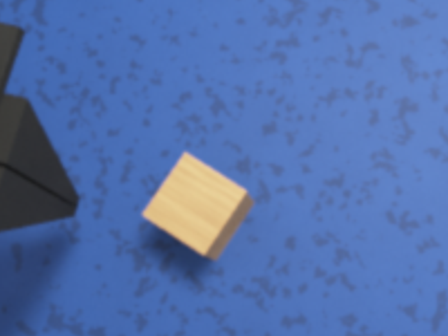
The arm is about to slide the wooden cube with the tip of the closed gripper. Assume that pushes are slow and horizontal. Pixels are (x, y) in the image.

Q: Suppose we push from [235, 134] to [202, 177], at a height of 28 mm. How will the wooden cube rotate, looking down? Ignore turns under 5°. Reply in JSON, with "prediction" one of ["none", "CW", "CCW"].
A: {"prediction": "CCW"}
